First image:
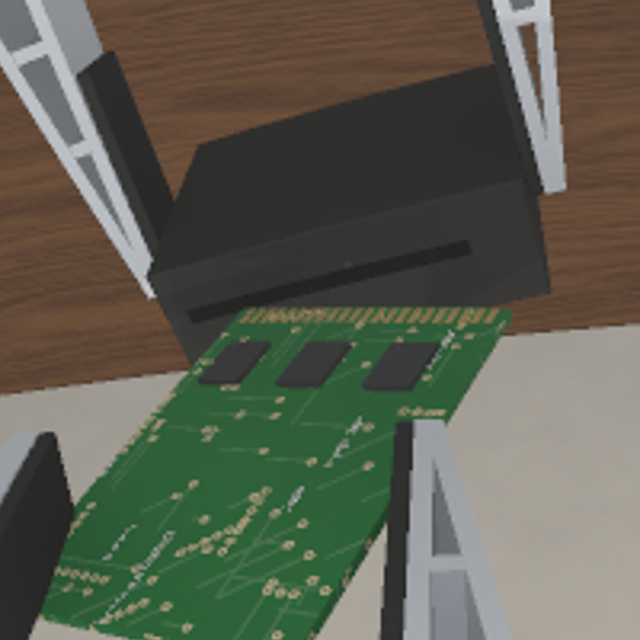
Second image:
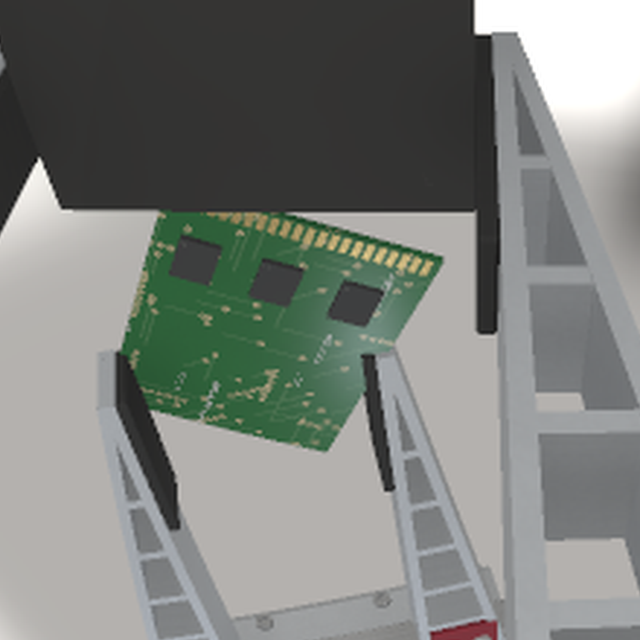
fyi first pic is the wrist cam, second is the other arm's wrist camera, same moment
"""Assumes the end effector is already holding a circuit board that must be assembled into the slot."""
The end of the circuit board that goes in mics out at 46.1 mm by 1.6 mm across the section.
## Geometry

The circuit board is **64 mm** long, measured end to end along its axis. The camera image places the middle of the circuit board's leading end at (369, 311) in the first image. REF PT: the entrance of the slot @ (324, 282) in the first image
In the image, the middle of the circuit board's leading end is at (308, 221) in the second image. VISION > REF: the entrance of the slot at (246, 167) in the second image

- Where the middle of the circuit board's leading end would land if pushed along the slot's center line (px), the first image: (373, 268)

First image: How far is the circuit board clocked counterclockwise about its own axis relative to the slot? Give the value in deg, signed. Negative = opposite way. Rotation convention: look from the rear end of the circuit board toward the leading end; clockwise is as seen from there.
0
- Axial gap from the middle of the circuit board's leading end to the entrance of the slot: 12.0 mm
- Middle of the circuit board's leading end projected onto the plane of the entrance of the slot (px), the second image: (299, 169)

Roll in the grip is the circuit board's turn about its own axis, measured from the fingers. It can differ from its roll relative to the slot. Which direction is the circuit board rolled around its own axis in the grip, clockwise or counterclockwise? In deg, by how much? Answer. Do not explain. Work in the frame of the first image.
15° counterclockwise

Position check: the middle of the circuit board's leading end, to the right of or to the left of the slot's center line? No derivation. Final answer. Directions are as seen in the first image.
Right

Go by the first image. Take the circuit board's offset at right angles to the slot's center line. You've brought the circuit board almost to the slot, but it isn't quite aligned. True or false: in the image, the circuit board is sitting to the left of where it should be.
False
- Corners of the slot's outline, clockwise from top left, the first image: (185, 310), (467, 239), (472, 254), (192, 324)

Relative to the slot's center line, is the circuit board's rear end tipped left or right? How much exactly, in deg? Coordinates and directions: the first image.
22° left

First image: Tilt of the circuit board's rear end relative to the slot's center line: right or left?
Left
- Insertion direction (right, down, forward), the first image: [0.00, -0.70, 0.71]

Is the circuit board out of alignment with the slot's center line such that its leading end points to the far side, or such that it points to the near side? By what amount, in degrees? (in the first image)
7° to the near side

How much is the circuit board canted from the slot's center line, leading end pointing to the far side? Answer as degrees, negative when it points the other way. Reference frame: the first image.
-7
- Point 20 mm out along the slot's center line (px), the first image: (313, 357)

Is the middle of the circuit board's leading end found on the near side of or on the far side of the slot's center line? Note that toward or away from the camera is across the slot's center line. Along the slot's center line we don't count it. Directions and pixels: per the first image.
Near side
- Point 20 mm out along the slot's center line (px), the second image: (265, 252)
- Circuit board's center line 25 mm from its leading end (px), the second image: (267, 313)

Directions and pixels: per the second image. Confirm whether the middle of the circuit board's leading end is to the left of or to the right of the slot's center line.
Right
